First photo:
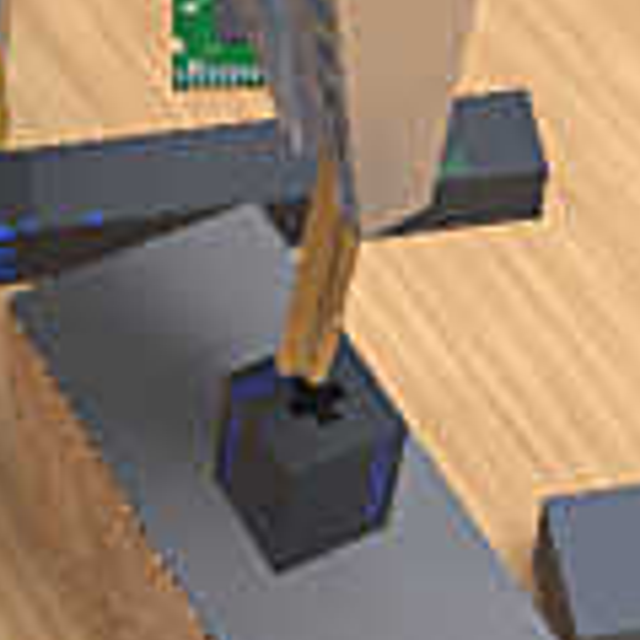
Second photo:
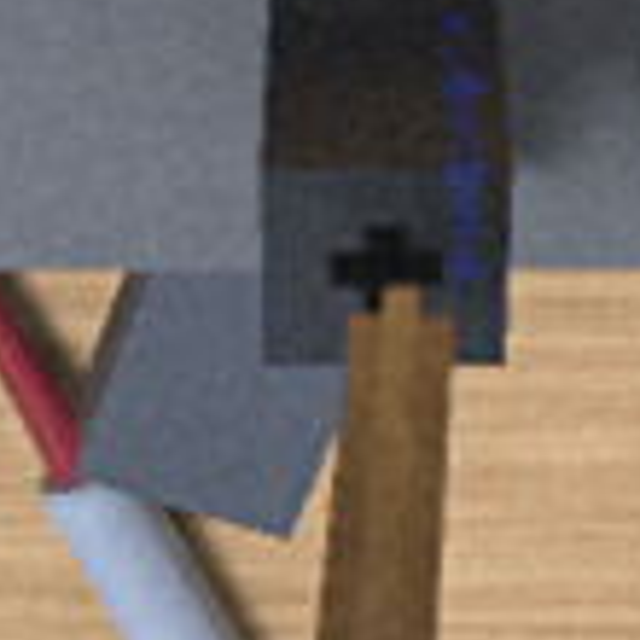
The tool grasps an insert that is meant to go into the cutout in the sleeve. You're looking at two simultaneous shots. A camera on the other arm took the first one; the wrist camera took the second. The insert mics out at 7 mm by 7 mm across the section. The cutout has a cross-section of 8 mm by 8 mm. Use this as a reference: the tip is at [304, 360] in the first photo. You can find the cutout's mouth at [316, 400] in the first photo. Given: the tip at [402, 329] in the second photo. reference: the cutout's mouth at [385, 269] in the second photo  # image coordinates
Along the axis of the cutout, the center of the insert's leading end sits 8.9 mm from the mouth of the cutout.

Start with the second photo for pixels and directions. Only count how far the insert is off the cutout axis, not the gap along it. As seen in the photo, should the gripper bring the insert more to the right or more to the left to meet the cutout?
It should bring it more to the left.

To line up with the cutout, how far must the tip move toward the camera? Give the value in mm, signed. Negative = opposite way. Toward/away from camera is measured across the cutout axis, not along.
-2

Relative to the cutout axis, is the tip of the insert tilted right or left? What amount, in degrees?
Right, 4 degrees

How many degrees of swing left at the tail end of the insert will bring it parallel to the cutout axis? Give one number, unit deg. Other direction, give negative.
-4
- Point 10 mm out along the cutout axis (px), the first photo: [323, 355]
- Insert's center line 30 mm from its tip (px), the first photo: [335, 226]
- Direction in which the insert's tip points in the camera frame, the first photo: [-0.12, 0.57, 0.81]
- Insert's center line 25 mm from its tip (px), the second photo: [379, 611]
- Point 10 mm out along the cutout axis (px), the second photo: [387, 364]
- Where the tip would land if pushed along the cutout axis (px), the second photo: [399, 245]
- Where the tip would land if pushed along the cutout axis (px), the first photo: [298, 400]
